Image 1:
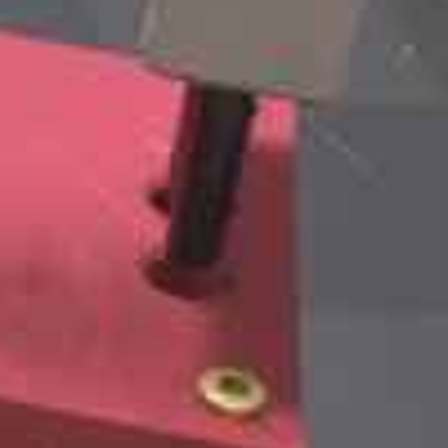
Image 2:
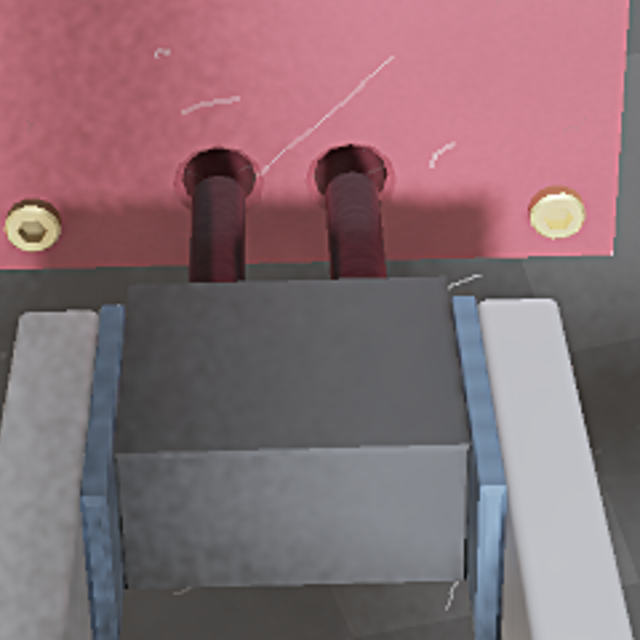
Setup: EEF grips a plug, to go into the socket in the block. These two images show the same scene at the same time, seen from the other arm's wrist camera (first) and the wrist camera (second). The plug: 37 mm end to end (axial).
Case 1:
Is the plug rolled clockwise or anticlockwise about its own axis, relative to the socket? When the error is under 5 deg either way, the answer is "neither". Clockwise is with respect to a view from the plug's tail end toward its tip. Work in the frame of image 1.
neither
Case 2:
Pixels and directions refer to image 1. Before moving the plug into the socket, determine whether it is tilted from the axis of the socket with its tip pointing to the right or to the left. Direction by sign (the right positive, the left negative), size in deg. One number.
0
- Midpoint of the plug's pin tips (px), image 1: [192, 216]
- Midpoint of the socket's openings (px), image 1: [188, 235]
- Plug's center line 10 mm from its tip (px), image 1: [215, 114]
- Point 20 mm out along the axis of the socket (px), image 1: [233, 29]
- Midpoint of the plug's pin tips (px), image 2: [285, 195]
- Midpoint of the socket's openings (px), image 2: [284, 181]
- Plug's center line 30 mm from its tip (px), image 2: [291, 447]
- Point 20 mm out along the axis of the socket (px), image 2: [288, 334]
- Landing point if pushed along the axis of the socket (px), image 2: [284, 182]
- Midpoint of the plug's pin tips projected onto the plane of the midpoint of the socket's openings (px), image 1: [188, 235]
